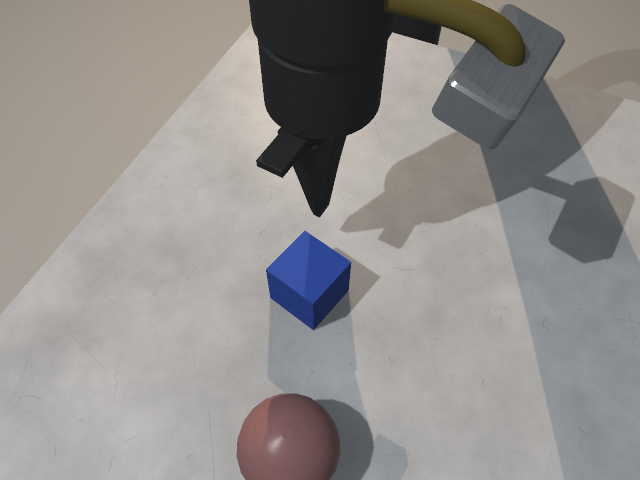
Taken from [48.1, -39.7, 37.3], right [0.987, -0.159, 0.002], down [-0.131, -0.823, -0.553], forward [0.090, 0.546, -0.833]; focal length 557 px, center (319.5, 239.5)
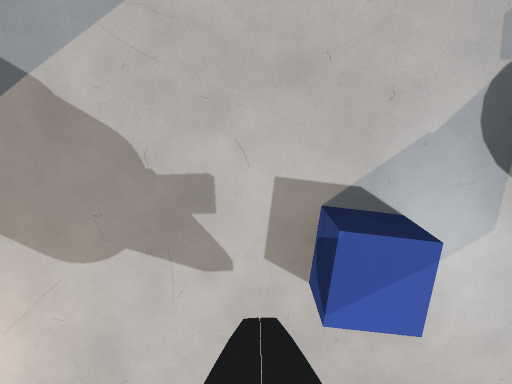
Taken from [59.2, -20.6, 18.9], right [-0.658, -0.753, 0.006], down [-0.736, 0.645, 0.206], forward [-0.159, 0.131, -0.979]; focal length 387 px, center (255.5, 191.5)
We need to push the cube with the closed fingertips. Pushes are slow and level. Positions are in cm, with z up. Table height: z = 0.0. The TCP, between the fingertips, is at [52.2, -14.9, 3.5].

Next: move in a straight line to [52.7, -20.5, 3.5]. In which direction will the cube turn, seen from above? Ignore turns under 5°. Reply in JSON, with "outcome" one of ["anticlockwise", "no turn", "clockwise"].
{"outcome": "clockwise"}
